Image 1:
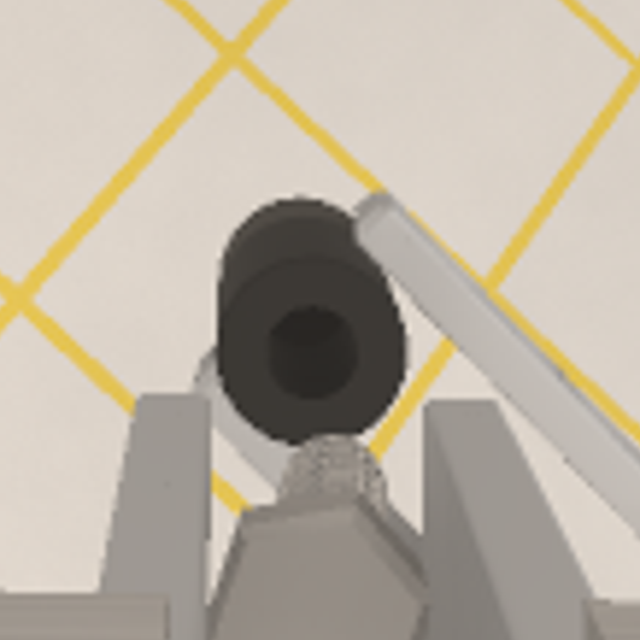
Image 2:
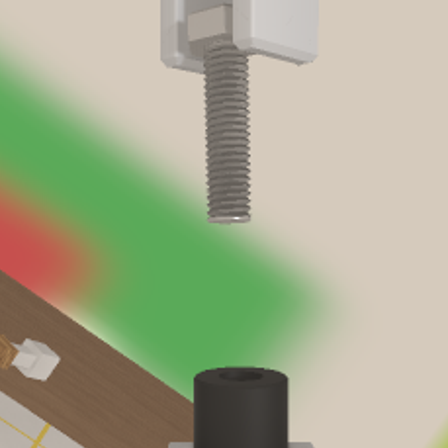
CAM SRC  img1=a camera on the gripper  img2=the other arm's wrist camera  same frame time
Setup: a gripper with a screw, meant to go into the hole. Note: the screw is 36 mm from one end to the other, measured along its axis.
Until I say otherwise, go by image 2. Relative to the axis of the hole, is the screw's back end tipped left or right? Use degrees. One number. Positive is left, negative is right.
1
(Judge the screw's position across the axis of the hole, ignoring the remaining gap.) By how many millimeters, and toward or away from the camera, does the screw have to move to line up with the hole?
3 mm away from the camera.
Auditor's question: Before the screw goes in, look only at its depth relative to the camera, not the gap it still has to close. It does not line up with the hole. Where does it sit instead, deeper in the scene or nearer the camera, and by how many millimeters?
Nearer the camera, 3 mm
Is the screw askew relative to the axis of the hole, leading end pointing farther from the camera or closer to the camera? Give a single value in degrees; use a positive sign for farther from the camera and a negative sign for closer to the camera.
-5
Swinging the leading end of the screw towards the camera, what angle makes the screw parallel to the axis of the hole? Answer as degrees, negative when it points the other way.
-5
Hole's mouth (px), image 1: (311, 353)
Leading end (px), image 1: (334, 486)
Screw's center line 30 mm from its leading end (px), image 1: (319, 599)
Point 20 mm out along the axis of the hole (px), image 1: (320, 410)
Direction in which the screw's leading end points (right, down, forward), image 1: [0.07, 0.04, 1.00]
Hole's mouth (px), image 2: (240, 375)
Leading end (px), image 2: (229, 221)
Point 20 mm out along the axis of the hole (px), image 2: (240, 264)
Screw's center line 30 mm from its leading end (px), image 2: (225, 49)
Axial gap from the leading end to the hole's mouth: 28 mm
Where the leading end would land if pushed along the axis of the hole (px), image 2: (229, 379)
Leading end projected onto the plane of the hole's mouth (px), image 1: (319, 395)
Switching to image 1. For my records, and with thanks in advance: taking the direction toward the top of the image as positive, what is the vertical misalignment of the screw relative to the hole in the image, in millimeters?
-4 mm
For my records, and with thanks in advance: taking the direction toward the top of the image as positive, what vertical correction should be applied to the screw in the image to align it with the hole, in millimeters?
+4 mm
